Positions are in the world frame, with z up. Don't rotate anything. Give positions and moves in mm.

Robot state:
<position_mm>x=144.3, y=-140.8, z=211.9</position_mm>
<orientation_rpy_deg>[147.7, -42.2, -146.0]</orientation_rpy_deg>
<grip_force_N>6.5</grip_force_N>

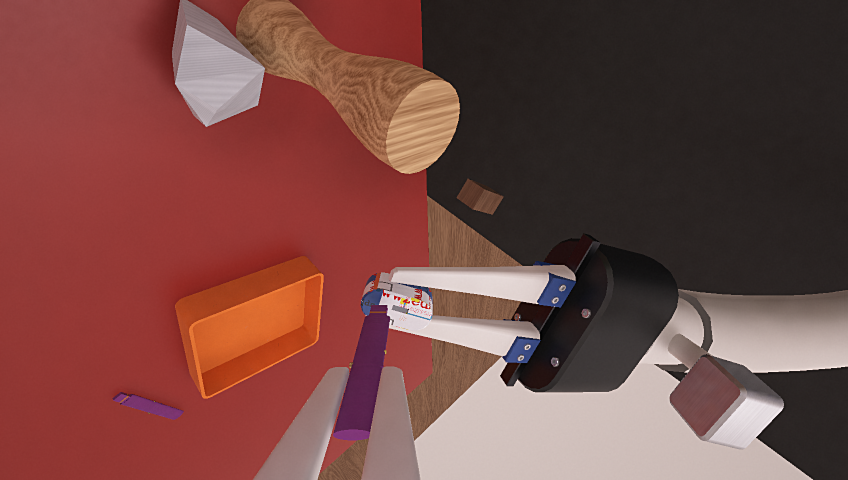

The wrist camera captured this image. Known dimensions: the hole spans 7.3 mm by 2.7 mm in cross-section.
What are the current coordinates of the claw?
x=144.3, y=-140.8, z=211.9
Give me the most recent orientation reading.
[147.7, -42.2, -146.0]
